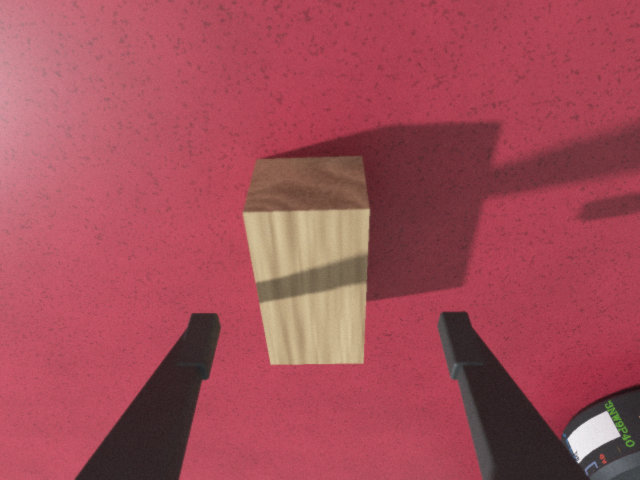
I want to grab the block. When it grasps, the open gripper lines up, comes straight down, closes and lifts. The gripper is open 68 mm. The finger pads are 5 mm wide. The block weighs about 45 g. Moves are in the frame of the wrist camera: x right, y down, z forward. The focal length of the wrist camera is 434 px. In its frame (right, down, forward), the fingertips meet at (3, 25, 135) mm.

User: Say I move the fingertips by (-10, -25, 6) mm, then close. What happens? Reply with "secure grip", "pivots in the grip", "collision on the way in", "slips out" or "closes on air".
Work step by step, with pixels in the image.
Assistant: Open fingertips: (192, 240) and (401, 239)
Their height above the table: 18 mm
Way in: clear.
The fingers overlap it by 12 mm from their tips.
Width at the pads: 34 mm
Once gripped, the pads press on it head-on.
Weight: about 45 g
Center of mass: (313, 267), 15 mm horizontally from the middle of where it's gripped
The pads can hold that.
Answer: secure grip
